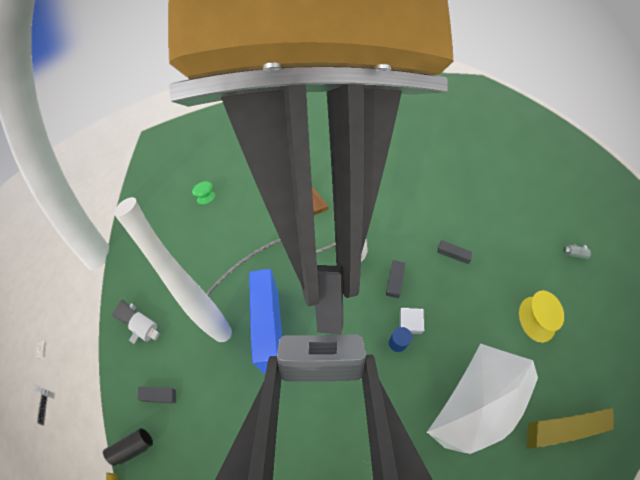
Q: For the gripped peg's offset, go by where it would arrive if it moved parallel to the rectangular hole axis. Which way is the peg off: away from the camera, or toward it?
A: away

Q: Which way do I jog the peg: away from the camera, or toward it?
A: toward

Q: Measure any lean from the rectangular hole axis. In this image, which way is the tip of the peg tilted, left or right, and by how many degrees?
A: Right, 2 degrees

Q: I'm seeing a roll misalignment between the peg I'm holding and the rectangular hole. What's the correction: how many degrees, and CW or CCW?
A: 11° CCW

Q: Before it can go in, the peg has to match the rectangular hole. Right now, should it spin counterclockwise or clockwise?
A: counterclockwise

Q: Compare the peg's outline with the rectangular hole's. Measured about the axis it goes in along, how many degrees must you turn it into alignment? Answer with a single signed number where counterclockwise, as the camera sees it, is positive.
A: +11 degrees

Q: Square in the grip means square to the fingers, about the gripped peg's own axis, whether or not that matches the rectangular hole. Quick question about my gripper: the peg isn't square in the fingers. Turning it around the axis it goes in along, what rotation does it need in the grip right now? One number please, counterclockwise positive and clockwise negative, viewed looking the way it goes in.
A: 26°

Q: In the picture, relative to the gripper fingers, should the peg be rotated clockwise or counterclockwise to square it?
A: It should be rotated counterclockwise.

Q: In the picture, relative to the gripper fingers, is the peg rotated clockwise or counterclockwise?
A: It's rotated clockwise.

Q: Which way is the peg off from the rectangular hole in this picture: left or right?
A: right

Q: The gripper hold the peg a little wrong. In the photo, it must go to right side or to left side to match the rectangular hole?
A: Left side

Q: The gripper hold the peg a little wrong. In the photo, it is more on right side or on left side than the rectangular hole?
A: Right side
